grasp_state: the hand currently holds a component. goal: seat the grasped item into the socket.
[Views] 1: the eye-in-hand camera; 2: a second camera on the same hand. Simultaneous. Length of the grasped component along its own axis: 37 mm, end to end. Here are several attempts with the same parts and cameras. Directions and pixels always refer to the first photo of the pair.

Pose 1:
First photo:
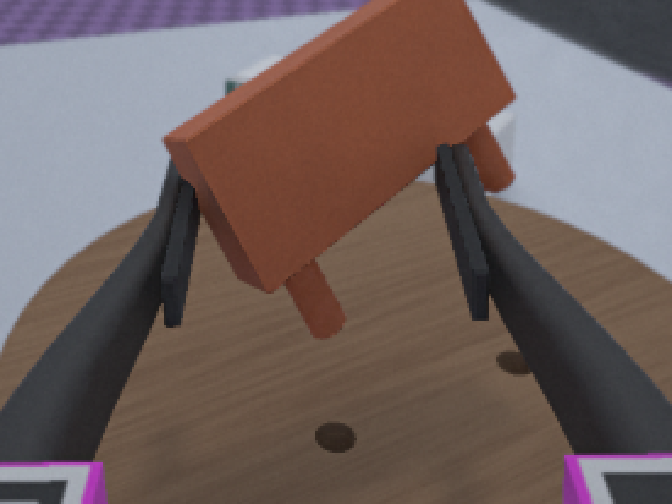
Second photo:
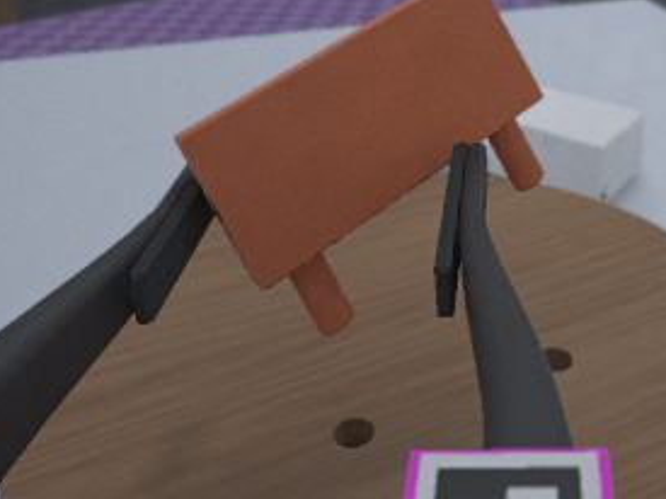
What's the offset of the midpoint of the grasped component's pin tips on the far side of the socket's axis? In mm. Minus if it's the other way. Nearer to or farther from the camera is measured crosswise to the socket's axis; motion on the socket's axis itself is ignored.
-2.9
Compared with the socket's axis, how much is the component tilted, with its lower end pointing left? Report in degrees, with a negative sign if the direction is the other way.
-31
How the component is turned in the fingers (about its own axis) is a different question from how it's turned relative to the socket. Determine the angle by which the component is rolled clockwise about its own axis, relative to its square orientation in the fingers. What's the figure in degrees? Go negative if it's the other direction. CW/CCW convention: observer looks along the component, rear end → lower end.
-29

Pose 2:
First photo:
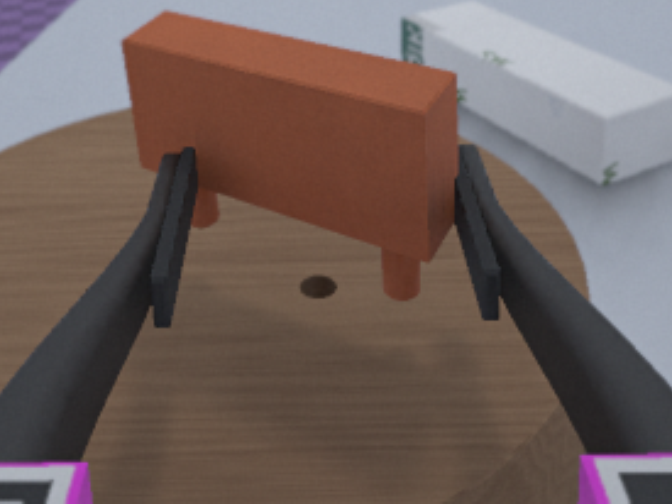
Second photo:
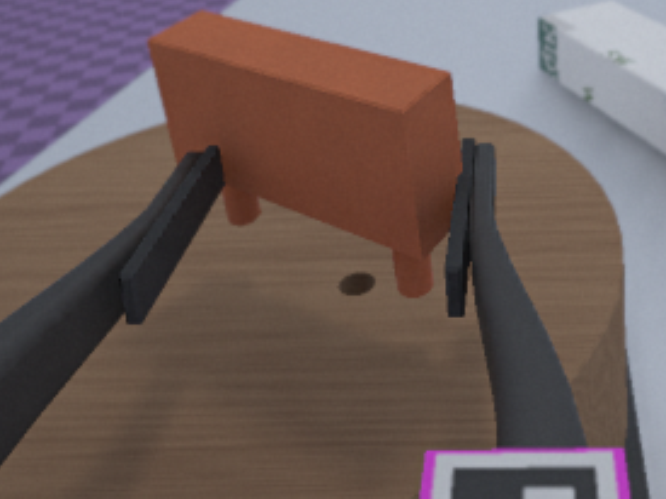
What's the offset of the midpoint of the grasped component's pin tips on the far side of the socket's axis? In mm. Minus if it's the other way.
-7.5
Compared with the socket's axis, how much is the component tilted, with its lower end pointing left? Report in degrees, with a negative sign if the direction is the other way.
-3
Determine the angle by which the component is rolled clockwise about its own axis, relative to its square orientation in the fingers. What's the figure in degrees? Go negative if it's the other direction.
30

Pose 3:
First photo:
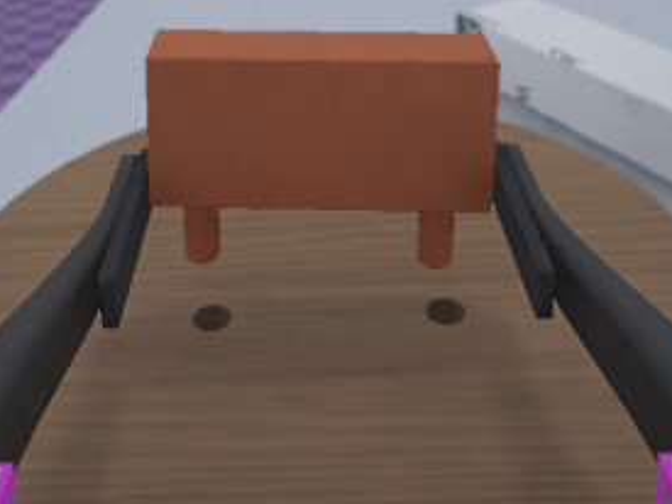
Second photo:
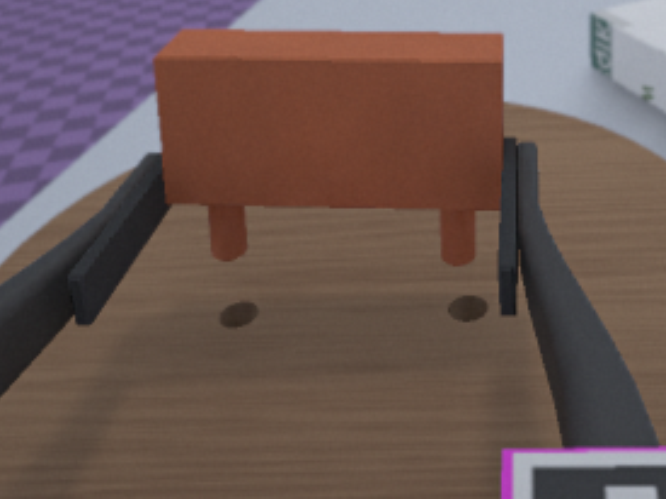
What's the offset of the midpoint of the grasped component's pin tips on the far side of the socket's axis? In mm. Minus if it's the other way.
2.9
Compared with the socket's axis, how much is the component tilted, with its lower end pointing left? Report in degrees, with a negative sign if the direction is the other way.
3
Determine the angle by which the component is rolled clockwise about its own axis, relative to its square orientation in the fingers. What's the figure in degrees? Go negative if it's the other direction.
0

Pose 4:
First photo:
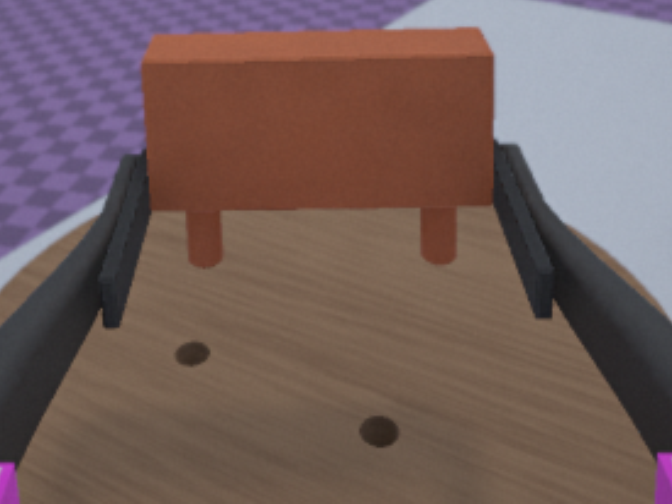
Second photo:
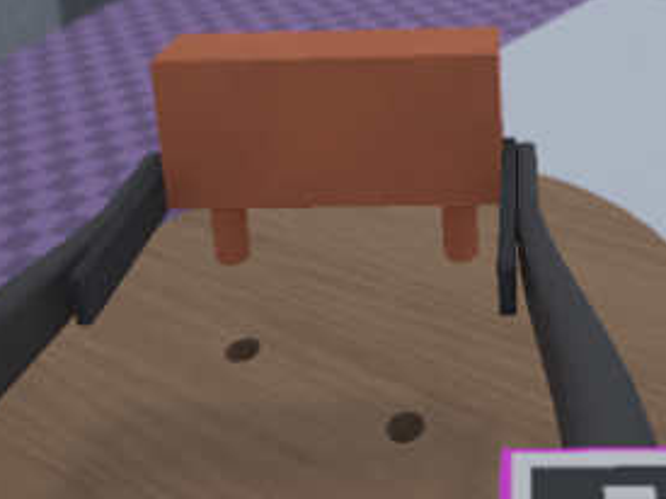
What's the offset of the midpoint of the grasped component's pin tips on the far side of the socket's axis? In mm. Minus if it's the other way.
-3.6
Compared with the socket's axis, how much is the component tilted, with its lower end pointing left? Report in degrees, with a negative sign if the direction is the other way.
1
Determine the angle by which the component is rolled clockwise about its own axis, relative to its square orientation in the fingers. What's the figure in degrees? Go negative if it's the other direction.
0
